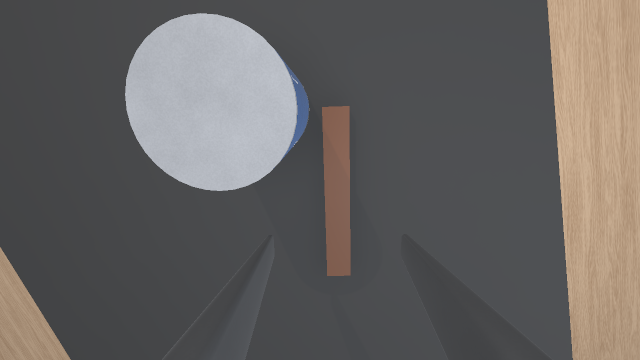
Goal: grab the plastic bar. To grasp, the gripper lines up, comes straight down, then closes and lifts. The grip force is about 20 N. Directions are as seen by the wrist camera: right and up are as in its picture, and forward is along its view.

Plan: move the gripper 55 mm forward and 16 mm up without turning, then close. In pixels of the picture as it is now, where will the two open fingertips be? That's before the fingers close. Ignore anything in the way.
(284, 210) and (380, 210)

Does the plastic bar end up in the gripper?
No.
